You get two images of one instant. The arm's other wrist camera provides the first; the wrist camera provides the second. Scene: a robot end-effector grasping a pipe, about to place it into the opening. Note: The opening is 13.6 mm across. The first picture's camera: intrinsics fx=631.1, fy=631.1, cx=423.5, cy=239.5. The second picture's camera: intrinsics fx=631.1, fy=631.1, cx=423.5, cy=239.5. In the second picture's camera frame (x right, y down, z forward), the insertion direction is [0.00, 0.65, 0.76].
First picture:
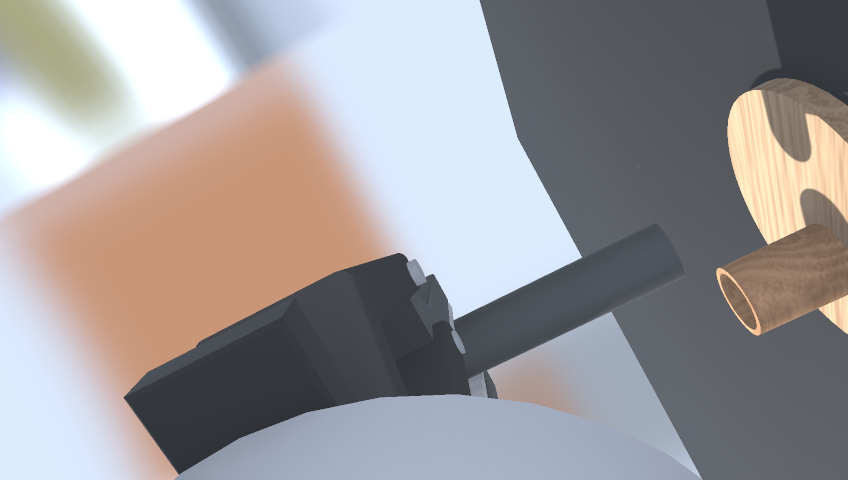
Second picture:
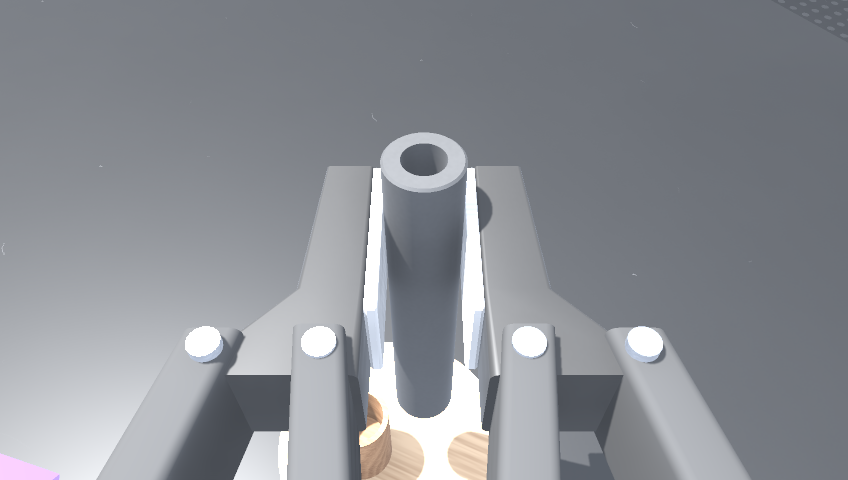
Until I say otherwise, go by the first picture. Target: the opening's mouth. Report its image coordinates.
(737, 301)
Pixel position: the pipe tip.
(667, 249)
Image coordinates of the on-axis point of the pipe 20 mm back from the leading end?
(583, 290)
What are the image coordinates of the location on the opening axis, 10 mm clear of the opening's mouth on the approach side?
(694, 321)
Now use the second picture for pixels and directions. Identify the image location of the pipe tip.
(424, 392)
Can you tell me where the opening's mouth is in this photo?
(356, 416)
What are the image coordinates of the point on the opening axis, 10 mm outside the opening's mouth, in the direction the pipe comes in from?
(352, 397)
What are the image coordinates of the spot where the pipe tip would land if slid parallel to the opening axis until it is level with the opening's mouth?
(424, 408)
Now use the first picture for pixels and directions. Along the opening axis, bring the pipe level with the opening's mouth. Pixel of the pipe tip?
(704, 232)
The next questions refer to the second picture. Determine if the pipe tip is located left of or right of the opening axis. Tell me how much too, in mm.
17.2 mm right
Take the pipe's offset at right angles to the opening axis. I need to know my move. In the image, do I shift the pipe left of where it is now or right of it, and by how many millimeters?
Left of it, 17.2 mm
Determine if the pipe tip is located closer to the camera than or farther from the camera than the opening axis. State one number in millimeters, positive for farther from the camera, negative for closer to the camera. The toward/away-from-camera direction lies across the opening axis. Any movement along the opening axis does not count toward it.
0.0
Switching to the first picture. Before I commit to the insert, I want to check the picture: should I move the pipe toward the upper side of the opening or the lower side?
Move it toward the lower side in the picture.
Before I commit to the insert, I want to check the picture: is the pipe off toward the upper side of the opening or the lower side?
It's off toward the upper side in the picture.
